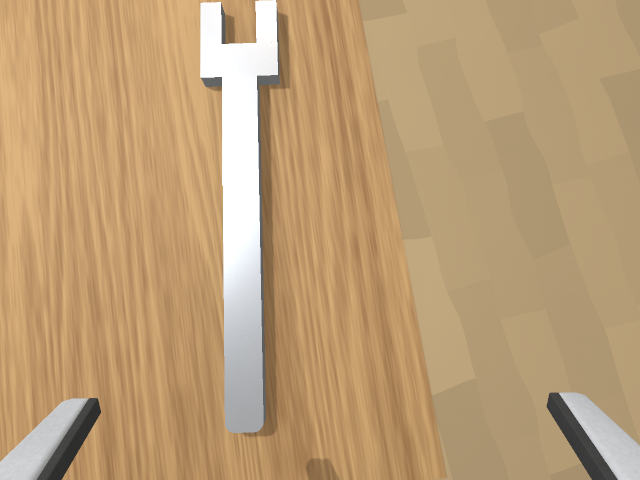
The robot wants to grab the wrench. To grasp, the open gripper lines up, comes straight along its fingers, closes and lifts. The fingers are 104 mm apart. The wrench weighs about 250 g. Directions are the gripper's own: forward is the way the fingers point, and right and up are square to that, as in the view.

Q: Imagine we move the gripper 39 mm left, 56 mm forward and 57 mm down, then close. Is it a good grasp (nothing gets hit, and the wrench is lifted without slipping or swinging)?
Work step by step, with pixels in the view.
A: Open fingertips: (89, 421) and (358, 418)
Their height above the table: 21 mm
Way in: clear.
Between the pads: nothing. They close 12 mm short of it.
Answer: No.
